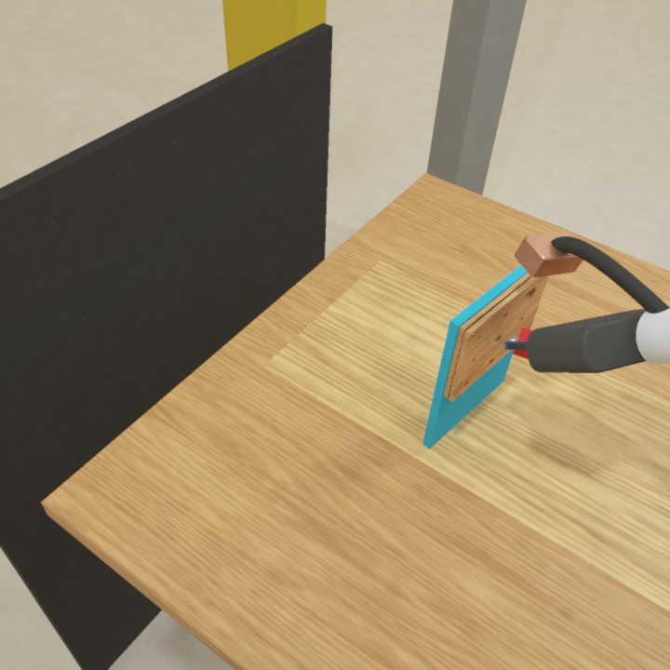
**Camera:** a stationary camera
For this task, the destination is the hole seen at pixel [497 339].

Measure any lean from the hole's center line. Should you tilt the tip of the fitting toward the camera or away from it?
away
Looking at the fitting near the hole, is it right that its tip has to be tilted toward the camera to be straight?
No
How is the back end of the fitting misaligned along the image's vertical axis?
Tilted up
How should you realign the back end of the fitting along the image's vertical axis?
Tilt it down
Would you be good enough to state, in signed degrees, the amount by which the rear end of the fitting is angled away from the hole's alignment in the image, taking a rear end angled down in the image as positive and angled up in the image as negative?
-15°
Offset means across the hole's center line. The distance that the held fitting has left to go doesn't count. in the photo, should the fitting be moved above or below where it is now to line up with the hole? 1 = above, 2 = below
2
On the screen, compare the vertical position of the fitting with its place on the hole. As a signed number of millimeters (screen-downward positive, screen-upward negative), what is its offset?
-7.5 mm
